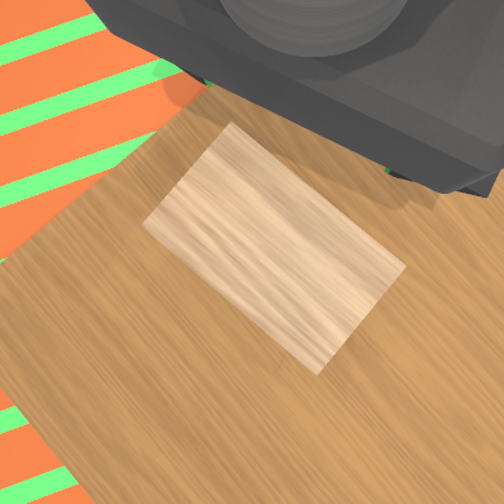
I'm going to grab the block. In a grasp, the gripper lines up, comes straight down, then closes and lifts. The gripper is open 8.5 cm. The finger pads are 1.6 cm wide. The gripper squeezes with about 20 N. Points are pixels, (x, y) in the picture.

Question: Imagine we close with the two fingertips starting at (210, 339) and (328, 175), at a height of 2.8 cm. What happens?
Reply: It's held firmly, and lifts cleanly.
